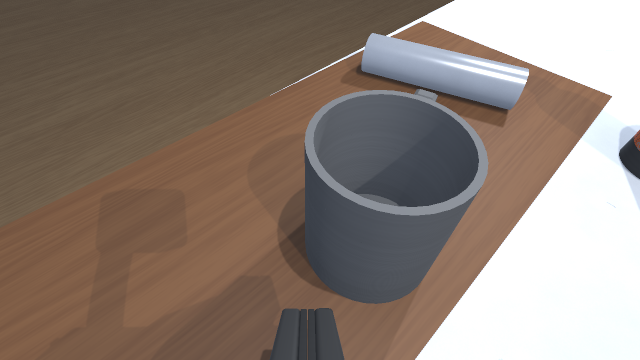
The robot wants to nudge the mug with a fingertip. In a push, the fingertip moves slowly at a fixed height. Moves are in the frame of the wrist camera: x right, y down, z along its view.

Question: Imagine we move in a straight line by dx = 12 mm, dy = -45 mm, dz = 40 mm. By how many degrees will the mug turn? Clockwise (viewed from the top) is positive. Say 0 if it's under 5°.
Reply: 17
